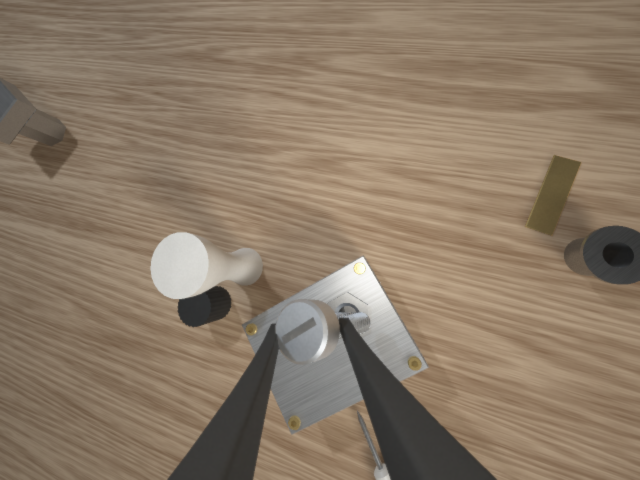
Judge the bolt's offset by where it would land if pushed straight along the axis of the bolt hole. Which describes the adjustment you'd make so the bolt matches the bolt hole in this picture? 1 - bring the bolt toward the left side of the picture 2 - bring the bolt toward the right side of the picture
1
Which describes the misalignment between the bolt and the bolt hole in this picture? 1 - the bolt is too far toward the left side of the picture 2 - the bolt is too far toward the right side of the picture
2
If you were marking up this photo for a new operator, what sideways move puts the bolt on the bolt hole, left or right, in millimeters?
Left, 8.7 mm
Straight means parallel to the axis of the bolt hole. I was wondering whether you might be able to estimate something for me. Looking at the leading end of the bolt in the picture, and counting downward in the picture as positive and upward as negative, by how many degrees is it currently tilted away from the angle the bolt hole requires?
+7°
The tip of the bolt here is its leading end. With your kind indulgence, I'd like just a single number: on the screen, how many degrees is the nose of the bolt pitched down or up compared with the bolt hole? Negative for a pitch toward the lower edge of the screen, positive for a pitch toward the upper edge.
-7°
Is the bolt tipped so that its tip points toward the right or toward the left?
Its tip points toward the right.
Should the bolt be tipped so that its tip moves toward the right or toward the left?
Its tip should move toward the left.
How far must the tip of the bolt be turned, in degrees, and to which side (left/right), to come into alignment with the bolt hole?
17 degrees, left
